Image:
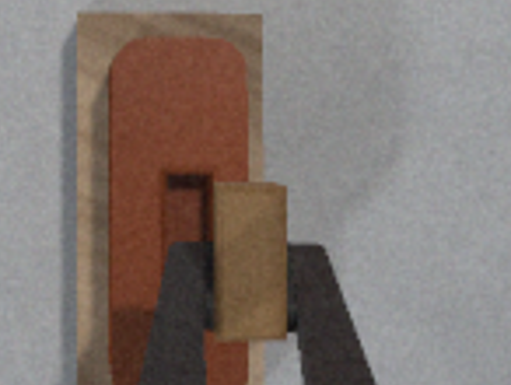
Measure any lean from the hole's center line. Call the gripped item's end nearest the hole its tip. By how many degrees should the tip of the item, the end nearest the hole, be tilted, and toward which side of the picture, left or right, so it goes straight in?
8° to the left

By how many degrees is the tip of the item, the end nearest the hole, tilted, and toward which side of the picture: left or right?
8° to the right

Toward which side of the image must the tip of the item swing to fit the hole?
Left

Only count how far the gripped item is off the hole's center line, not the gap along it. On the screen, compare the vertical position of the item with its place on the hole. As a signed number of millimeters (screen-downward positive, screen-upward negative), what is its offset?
-2.9 mm

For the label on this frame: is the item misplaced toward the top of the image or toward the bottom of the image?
Top
